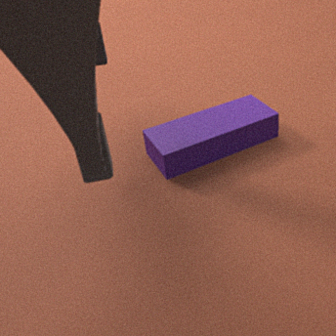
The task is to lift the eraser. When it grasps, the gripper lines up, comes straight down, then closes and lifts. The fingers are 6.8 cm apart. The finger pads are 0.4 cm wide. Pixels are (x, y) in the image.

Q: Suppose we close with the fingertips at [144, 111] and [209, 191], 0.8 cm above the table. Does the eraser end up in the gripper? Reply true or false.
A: true
